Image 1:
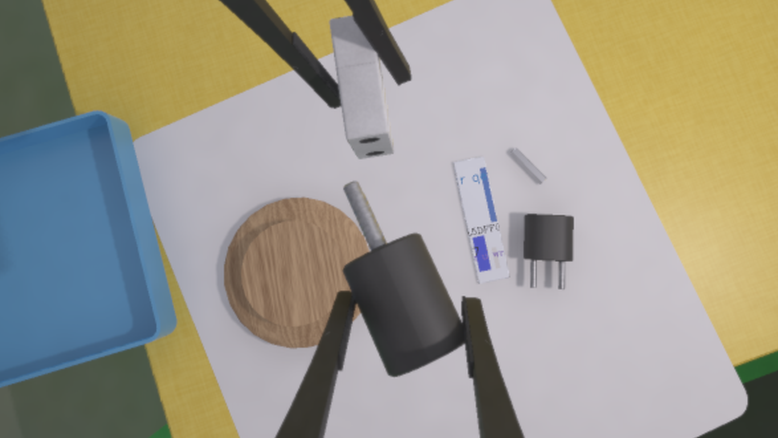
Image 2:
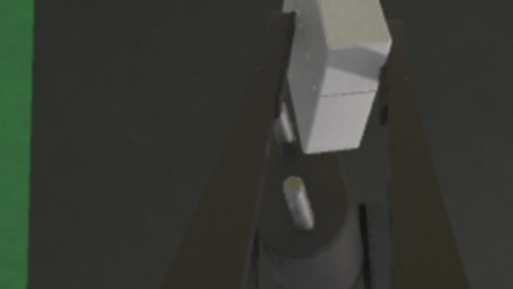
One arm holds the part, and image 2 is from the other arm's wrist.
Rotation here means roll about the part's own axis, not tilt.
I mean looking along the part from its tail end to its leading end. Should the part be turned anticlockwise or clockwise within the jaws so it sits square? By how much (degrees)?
0.7 degrees clockwise

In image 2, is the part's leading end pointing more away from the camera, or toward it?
Toward

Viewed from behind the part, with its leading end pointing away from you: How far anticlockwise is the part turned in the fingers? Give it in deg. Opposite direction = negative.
0.7
